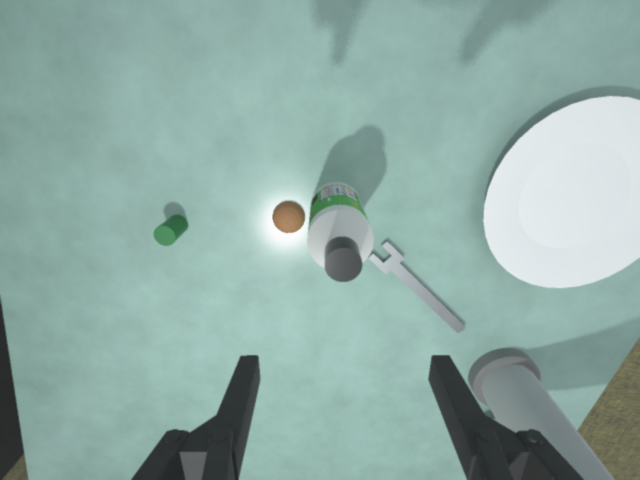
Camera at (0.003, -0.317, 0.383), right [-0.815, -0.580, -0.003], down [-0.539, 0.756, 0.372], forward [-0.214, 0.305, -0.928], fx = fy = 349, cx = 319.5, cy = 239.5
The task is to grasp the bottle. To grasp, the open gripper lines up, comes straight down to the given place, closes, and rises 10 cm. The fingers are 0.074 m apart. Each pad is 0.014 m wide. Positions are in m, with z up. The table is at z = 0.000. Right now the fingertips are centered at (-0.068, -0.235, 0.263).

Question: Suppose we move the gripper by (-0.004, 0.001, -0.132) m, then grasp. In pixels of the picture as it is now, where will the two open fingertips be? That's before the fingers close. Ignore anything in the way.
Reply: (290, 252) and (384, 252)

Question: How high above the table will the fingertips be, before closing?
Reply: 0.130 m

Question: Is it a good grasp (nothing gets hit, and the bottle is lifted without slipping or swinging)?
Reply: Yes
